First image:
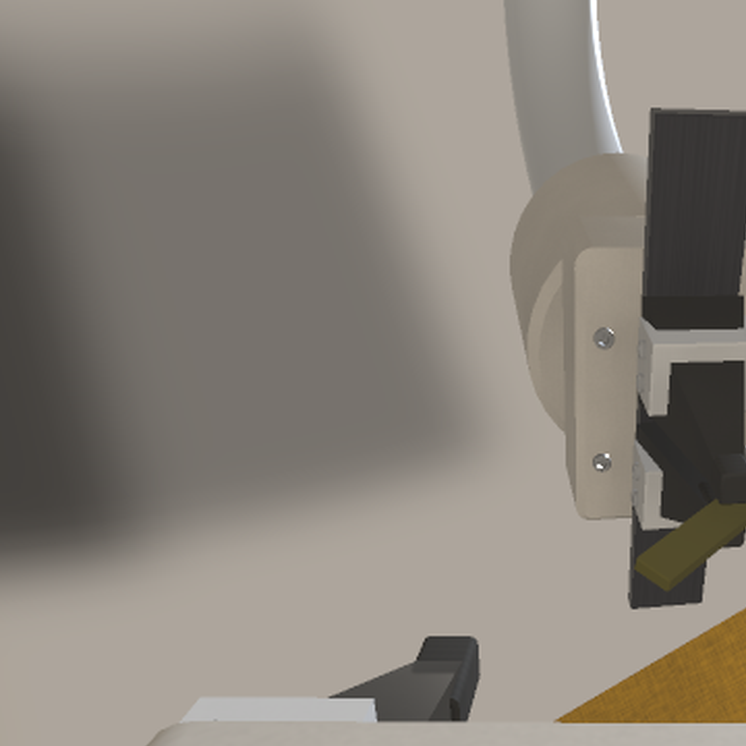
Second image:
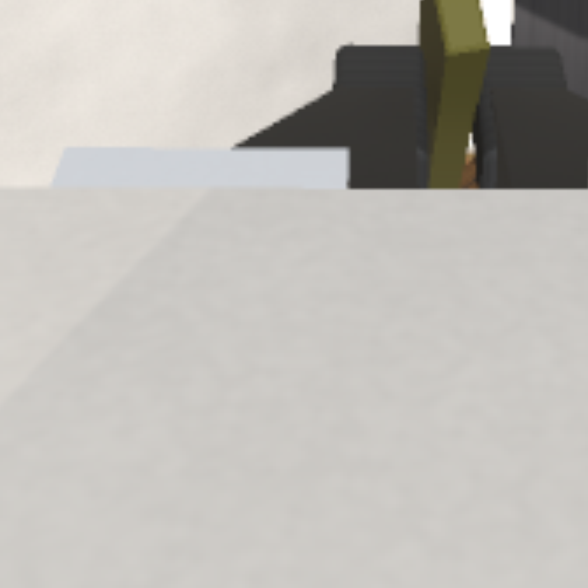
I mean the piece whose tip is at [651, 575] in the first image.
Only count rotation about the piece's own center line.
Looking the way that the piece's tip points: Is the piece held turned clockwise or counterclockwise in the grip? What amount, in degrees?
11° counterclockwise
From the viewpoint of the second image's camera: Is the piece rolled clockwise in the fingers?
No
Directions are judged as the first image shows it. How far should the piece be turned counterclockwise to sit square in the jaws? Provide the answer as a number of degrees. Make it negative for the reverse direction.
11
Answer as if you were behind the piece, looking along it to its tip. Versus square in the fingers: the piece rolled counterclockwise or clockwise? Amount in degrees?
11° counterclockwise
